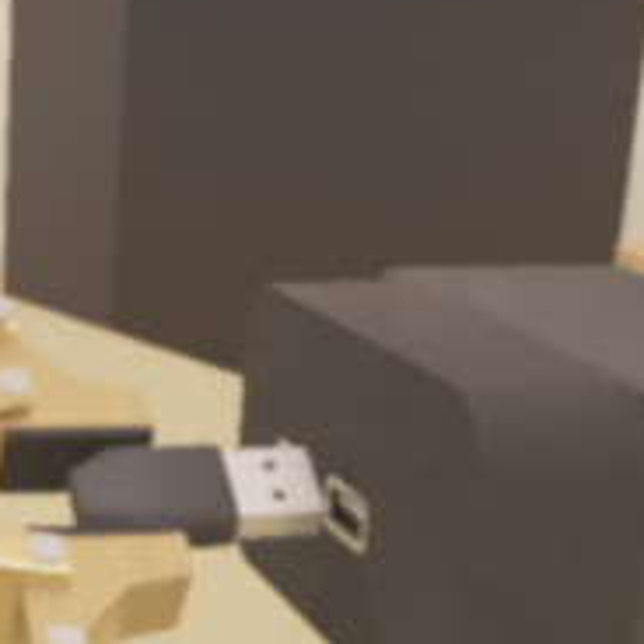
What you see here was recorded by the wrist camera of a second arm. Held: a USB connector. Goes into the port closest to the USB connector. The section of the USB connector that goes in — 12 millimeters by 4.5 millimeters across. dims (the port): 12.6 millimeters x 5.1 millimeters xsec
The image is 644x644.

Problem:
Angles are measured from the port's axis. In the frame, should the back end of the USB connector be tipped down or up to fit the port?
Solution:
up

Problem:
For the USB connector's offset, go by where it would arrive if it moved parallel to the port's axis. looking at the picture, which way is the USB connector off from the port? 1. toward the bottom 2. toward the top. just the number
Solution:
2

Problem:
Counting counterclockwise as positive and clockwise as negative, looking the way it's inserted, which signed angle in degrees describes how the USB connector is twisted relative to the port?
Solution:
-31.1°

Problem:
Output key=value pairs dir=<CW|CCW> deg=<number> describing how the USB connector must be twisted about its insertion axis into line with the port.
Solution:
dir=CCW deg=31.1

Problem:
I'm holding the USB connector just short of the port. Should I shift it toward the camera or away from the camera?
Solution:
I should shift it toward the camera.

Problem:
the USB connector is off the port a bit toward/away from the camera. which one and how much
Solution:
away, 2.9 mm

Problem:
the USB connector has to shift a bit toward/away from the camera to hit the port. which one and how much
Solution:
toward, 2.9 mm
